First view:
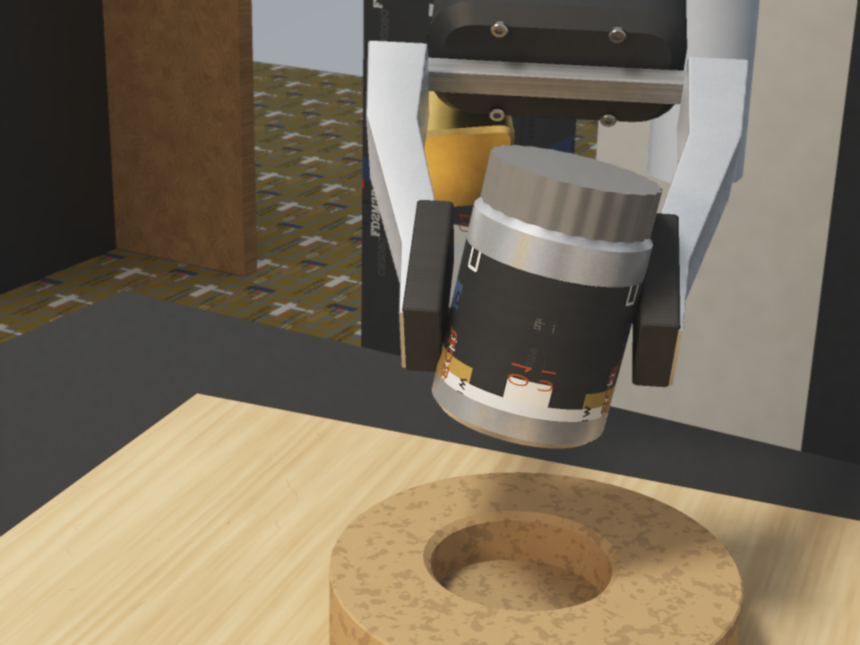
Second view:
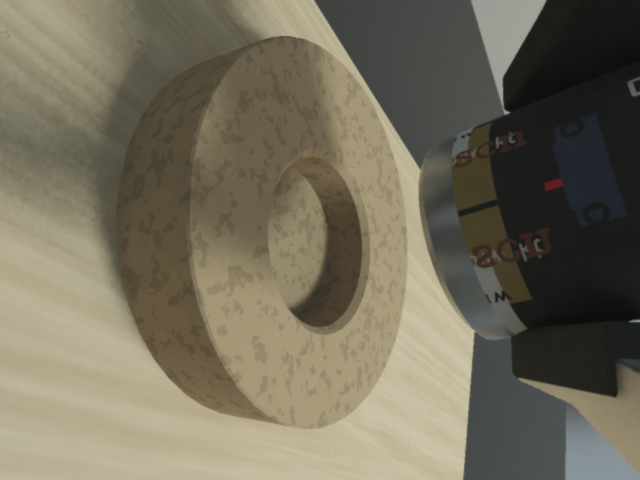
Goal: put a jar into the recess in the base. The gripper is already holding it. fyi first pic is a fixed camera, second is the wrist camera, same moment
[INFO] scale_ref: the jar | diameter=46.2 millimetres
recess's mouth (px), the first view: (521, 557)
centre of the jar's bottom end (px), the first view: (515, 414)
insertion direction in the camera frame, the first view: [-0.02, 0.93, 0.36]
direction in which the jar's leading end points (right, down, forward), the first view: [-0.21, 0.93, 0.29]
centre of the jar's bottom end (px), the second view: (462, 240)
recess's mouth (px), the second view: (327, 240)
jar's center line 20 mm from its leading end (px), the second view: (553, 215)
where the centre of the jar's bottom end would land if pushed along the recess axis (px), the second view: (317, 249)
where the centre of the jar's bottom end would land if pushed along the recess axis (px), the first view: (509, 548)

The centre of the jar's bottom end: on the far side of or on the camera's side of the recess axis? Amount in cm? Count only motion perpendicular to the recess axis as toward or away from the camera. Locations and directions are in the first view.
0.46 cm to the far side

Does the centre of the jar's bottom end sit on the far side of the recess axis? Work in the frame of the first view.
yes

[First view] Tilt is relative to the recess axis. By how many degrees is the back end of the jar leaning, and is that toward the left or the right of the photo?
10.5°, toward the right.

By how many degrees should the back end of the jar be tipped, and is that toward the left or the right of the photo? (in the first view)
10.5°, toward the left.

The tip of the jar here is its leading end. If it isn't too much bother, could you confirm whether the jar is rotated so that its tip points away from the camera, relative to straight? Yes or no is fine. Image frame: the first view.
No

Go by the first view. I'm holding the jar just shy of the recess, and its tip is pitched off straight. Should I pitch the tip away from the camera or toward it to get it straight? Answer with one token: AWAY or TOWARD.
AWAY
